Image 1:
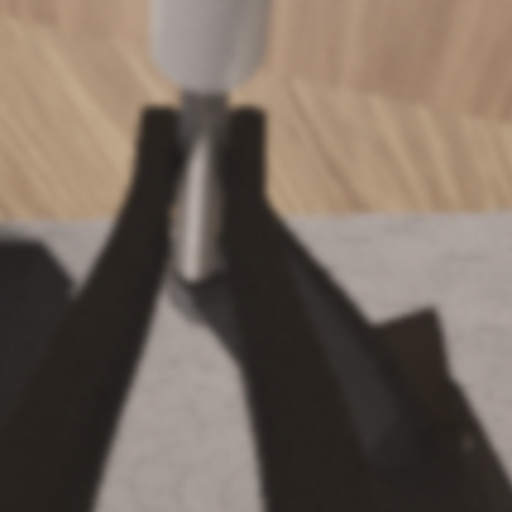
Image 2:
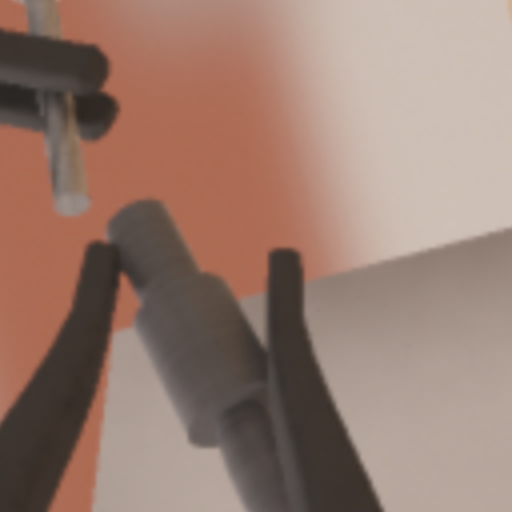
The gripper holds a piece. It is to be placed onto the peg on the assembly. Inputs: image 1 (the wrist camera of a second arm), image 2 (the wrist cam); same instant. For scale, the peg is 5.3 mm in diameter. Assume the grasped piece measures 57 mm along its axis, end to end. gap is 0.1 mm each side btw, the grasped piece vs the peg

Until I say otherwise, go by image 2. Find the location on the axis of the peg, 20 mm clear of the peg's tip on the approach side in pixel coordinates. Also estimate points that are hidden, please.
(89, 313)
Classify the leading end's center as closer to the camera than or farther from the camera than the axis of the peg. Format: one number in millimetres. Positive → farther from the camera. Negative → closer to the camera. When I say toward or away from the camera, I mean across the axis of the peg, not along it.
-4.7
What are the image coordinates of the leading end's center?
(136, 221)
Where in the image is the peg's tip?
(72, 204)
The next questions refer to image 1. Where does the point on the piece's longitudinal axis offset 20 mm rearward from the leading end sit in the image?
(217, 261)
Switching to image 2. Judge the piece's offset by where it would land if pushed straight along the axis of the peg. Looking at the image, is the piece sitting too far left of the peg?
No
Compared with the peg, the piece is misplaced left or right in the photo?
Right
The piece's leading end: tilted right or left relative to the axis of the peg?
Left
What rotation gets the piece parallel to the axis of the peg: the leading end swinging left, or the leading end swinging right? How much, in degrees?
Right, 14°
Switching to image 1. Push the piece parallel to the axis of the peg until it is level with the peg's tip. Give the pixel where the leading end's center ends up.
(230, 200)
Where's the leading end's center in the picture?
(227, 230)
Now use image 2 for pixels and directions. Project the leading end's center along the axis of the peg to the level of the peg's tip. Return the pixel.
(127, 175)
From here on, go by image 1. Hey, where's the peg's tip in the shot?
(195, 260)
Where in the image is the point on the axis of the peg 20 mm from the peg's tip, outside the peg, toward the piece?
(191, 323)
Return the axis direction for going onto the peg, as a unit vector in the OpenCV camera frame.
[0.08, -0.49, -0.87]
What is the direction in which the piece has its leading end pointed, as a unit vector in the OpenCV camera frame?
[0.11, -0.26, -0.96]
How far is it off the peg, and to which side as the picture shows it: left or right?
3.9 mm to the right
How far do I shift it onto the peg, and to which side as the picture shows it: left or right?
3.9 mm to the left
